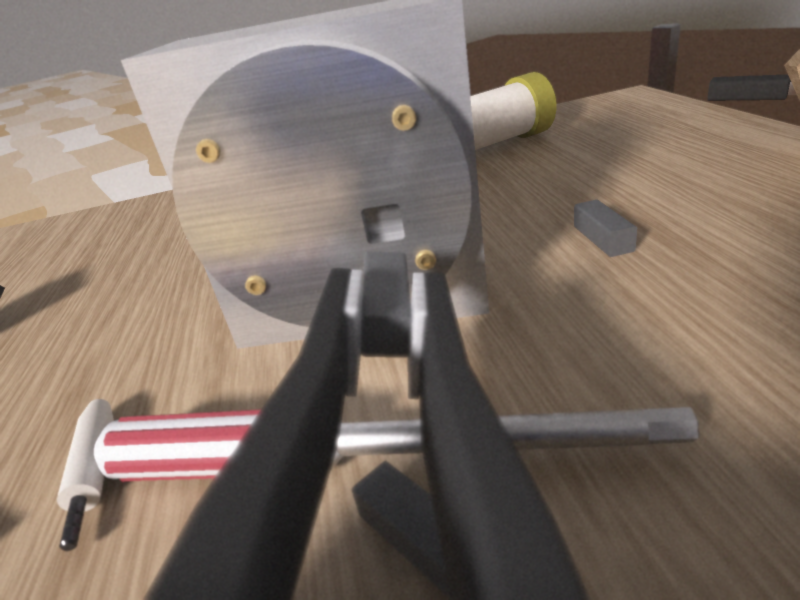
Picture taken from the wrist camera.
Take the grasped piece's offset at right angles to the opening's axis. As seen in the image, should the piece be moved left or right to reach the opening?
Left
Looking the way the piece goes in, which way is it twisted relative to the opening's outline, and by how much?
Clockwise, 12°
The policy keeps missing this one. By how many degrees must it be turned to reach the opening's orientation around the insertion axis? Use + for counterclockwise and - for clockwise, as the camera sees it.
12°
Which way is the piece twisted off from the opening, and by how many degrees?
Clockwise, 12°
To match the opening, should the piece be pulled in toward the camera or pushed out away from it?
Pulled in
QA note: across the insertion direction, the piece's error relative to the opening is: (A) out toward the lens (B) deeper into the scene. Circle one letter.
B
